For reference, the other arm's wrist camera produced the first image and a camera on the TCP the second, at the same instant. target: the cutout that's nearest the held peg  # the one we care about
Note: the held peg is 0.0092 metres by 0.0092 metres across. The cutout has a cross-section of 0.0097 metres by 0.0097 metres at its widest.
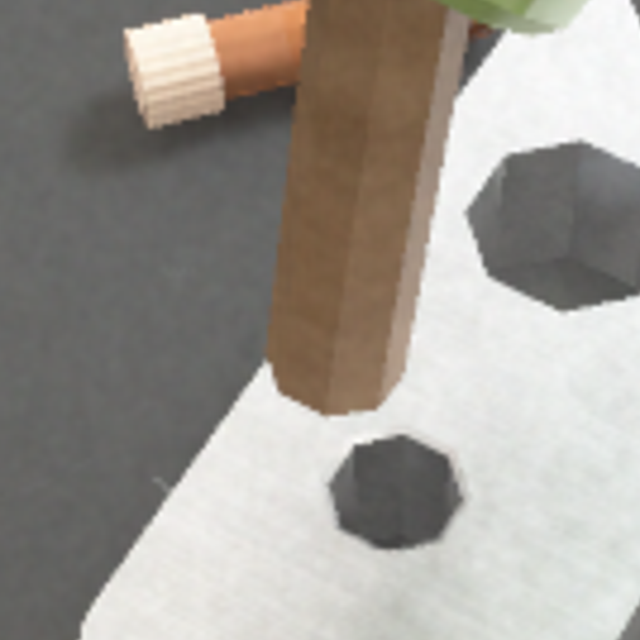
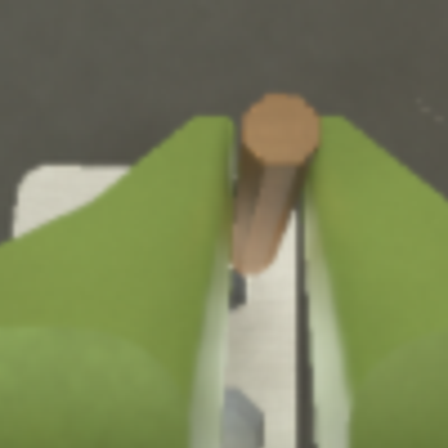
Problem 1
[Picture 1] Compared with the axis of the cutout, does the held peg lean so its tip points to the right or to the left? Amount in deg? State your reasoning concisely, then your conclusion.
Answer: Tip at (334, 367)
30 mm back along its center line: (383, 44)
If it were straight, that would be at (327, 99)
The difference has a component of 56.0 px to the right
At about 16.52 px/mm, that's 56.0 / 16.52 = 3.4 mm
Its upper end leans asin(3.4 / 30) = 7° that way, so its tip points to the left
Answer: 7° left

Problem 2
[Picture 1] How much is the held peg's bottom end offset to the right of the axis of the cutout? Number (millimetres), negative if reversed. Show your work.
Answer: Tip at (334, 367), cutout at (395, 488)
Gap along the axis ≈ 16.1 mm
Pushed straight in, it lands at (337, 480)
Its miss has a component of 57.5 px to the left
Scale that way ≈ 13.12 px/mm
Offset = 57.5 / 13.12 = 4.4 mm
Answer: -4.4

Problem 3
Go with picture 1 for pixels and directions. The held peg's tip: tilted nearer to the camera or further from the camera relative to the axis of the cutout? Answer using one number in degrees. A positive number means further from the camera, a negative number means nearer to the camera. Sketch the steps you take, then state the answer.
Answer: If it were straight, the held peg would be seen about 32° from end-on
It's seen about 42° from end-on
Its upper end leans 42 - 32 = 10° further from the camera, so its tip points nearer to the camera
Answer: -10
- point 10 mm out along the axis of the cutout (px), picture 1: (396, 420)
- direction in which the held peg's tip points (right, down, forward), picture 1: [-0.14, 0.57, 0.81]
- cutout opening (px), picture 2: (224, 288)
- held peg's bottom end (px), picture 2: (250, 251)
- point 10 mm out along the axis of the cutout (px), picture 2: (227, 270)
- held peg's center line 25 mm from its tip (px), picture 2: (258, 220)
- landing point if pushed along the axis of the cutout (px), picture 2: (245, 282)
